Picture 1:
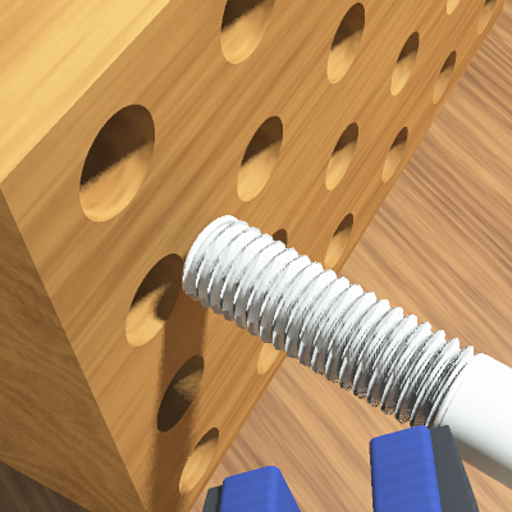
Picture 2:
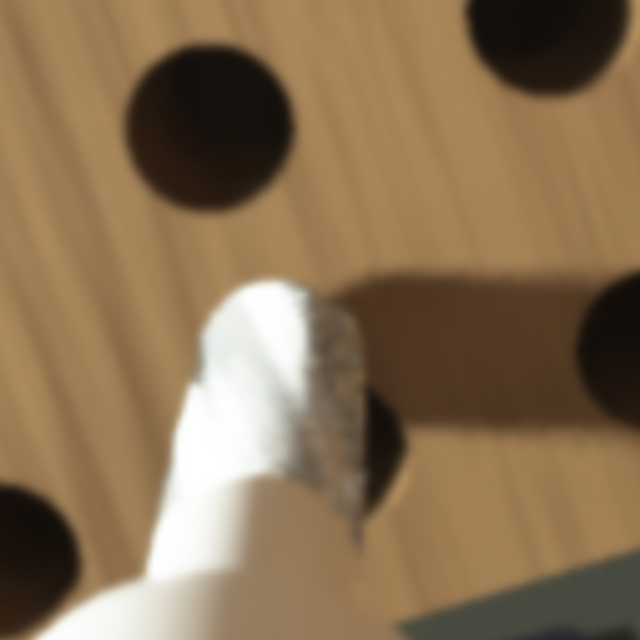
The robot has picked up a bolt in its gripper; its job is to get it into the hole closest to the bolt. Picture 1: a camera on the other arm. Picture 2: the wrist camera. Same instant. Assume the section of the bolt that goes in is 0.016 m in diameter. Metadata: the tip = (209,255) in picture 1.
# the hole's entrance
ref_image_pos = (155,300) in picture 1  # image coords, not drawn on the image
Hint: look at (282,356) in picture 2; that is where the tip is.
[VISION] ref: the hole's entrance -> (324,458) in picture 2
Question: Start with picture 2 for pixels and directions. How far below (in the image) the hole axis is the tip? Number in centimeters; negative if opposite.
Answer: -1.09

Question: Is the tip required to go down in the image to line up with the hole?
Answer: Yes

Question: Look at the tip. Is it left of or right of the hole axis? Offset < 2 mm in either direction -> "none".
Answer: Left

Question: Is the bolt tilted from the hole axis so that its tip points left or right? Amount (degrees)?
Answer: 0°

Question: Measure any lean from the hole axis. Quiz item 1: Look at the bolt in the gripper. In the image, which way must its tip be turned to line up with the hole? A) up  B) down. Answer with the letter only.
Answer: B

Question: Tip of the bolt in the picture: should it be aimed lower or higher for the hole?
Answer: lower
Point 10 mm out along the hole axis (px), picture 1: (207,325)
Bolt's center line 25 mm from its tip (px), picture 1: (331,325)
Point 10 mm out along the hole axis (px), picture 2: (322,484)
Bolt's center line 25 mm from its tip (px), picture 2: (271,451)
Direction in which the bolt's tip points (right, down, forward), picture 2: [0.08, -0.31, 0.95]
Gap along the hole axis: 0.32 cm
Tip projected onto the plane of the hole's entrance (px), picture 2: (283,349)
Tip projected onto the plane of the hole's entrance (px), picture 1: (193,248)

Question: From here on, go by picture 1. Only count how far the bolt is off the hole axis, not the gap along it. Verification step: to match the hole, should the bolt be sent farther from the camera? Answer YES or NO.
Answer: NO
